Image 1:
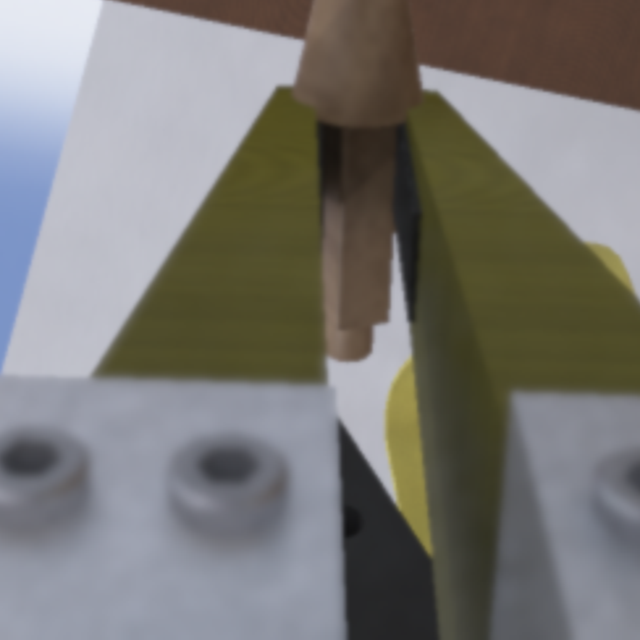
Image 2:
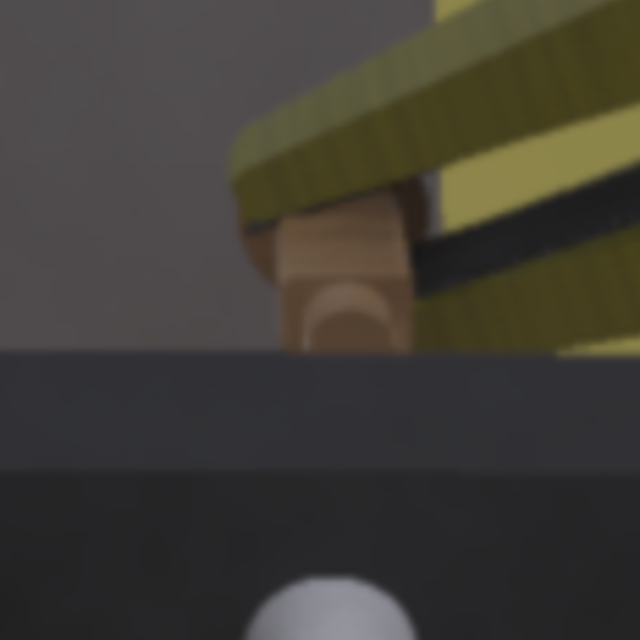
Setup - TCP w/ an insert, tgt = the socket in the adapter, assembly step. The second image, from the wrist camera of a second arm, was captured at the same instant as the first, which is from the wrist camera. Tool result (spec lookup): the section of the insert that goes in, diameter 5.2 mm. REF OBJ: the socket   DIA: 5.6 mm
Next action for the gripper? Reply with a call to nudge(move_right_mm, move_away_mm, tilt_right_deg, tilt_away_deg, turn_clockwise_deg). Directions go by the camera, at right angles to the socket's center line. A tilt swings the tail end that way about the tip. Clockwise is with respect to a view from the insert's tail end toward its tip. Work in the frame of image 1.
nudge(-0.1, 2.6, 0, 0, 0)
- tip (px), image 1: (347, 349)
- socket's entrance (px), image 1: (338, 520)
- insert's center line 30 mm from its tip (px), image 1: (358, 71)
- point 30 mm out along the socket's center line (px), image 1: (349, 274)
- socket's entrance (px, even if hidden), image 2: (319, 519)
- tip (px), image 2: (350, 350)
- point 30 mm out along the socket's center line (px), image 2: (304, 326)
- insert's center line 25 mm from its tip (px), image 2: (334, 224)
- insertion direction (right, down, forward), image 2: [0.00, 0.33, -0.94]
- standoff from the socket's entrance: 22.9 mm
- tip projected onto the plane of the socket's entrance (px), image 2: (368, 501)
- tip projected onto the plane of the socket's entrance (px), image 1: (338, 537)
